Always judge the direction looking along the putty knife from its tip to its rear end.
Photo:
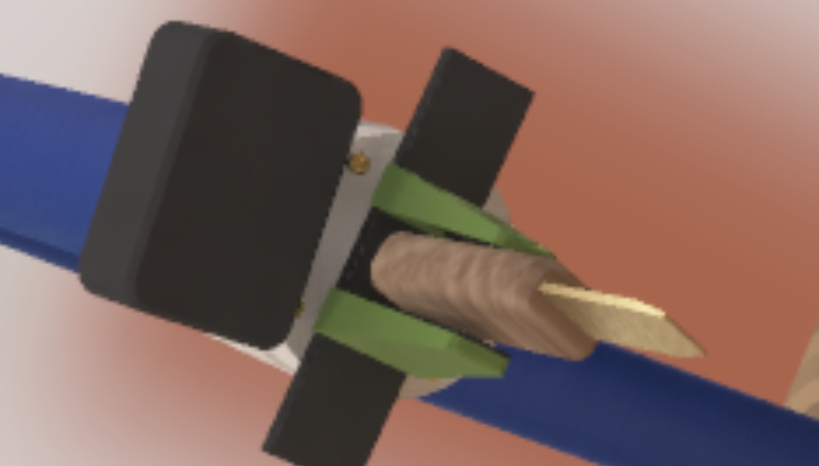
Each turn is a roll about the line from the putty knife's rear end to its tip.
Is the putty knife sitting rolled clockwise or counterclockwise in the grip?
clockwise

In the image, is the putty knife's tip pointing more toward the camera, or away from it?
toward
